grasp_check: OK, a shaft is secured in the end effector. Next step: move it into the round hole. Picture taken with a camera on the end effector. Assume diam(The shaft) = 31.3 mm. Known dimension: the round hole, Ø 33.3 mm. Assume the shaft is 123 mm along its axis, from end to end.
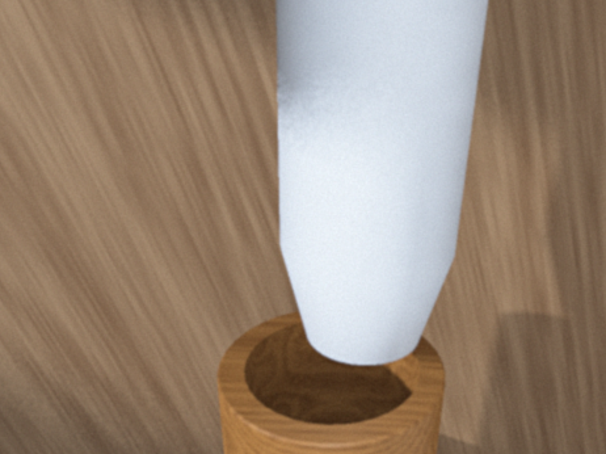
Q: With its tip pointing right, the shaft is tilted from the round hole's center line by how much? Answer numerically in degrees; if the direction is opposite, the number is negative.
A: -1
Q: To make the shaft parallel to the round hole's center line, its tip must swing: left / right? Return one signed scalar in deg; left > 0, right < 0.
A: -1
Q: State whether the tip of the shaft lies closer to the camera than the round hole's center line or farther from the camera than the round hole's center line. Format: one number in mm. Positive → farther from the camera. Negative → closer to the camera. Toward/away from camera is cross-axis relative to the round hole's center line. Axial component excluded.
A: 5.1
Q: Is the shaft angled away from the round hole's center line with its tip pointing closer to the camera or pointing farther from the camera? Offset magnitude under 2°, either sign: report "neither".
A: neither
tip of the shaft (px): (363, 332)
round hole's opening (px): (333, 365)
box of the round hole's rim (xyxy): [244, 319, 419, 424]
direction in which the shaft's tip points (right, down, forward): [-0.07, 0.87, 0.49]
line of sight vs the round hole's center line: 53°
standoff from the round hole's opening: 4.5 mm
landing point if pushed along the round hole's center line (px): (362, 351)
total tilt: 1°
